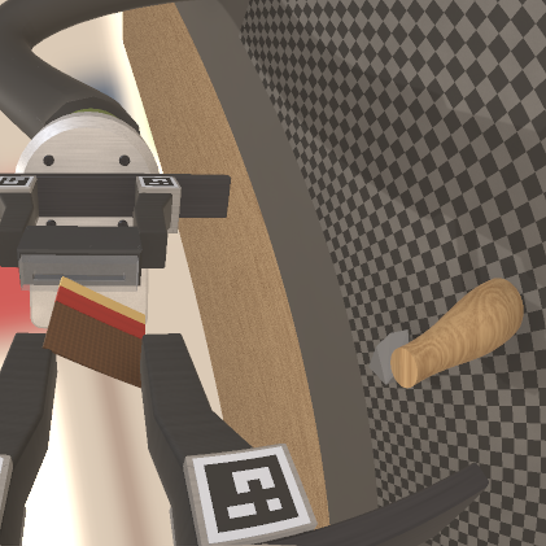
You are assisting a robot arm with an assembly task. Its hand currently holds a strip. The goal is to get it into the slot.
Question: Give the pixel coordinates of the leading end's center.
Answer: [103, 297]

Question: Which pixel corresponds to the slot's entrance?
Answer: [78, 278]

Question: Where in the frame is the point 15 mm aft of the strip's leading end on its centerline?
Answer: [99, 336]

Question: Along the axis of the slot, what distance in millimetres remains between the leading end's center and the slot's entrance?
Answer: 6.6 mm

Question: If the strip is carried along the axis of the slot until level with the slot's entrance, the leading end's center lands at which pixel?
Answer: [103, 284]

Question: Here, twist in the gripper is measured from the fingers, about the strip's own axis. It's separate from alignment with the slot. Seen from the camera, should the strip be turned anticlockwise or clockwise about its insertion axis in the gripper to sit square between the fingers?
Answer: Anticlockwise

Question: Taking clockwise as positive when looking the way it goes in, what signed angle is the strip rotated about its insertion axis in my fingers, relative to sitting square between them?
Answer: 28°

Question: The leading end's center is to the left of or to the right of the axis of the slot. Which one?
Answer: right

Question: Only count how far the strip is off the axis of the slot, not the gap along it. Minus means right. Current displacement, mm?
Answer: -7.2 mm

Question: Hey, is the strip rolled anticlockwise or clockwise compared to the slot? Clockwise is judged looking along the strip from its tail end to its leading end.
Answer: clockwise

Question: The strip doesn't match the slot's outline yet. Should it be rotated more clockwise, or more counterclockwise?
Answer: It should be rotated more counterclockwise.

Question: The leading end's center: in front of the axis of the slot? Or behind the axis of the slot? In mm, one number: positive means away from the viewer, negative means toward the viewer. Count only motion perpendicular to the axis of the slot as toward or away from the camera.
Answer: 2.0

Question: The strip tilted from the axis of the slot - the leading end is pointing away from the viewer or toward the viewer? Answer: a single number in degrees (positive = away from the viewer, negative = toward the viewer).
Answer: -7
